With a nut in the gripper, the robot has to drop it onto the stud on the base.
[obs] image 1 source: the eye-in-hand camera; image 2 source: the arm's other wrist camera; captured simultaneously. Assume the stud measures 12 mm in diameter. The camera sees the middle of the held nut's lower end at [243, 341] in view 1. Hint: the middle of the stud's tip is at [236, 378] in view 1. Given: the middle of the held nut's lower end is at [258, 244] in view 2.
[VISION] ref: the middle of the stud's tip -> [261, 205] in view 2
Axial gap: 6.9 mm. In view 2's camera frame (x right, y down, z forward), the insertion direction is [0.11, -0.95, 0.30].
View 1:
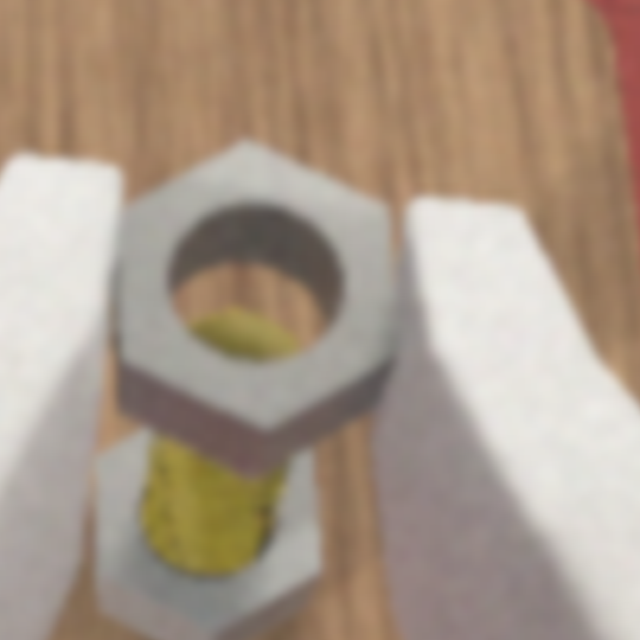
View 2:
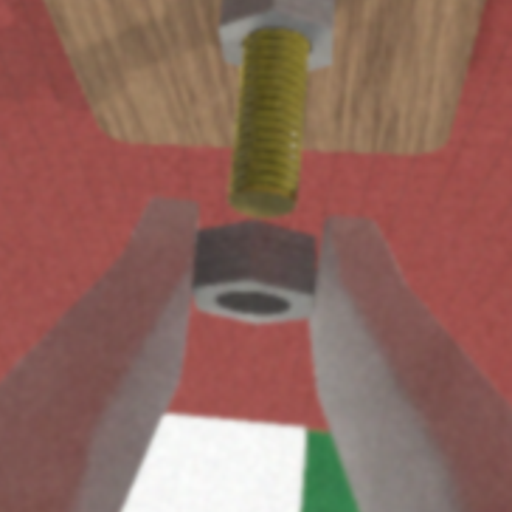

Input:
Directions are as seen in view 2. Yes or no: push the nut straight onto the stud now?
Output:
Yes. It's lined up and straight, so push it straight on.
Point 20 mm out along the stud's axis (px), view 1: [260, 262]
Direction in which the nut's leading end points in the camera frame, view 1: [-0.01, 0.39, 0.92]
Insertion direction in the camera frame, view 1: [-0.01, 0.39, 0.92]
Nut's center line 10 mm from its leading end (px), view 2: [253, 302]
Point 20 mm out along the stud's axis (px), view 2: [251, 320]
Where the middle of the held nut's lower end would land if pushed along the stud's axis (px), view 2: [261, 205]
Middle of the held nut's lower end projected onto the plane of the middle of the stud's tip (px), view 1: [236, 378]
